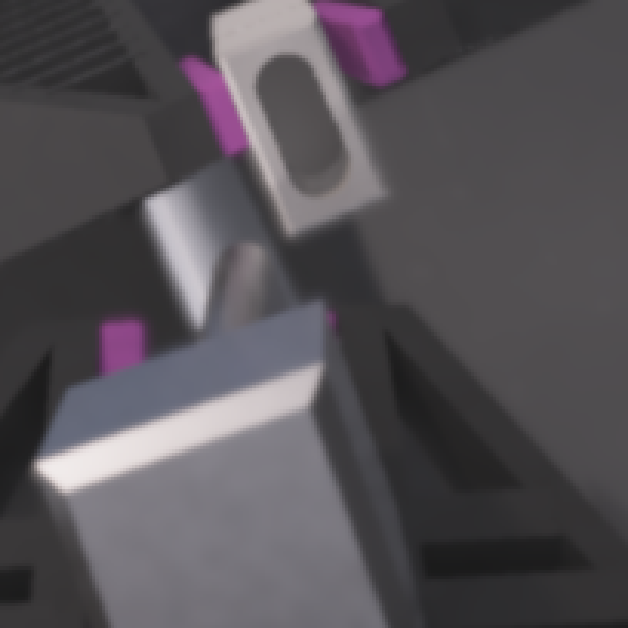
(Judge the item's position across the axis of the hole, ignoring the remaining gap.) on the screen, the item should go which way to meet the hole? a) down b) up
b

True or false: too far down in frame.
True

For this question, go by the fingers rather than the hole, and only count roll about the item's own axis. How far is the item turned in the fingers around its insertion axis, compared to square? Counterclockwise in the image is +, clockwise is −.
17.3°

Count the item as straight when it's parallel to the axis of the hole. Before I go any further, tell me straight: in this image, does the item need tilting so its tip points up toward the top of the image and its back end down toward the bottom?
No

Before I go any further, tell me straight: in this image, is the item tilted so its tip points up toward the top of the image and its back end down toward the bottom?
Yes

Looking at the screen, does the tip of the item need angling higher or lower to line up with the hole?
Lower

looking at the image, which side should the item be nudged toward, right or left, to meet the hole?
right

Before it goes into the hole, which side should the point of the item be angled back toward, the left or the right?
It should be angled back toward the left.

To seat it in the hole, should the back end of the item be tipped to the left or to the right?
right

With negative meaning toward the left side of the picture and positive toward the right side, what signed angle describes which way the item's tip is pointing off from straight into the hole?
+3.9°

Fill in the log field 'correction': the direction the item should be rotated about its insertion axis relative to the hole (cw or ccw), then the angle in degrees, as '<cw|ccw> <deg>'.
ccw 2.6

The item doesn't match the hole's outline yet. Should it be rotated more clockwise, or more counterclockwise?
It should be rotated more counterclockwise.
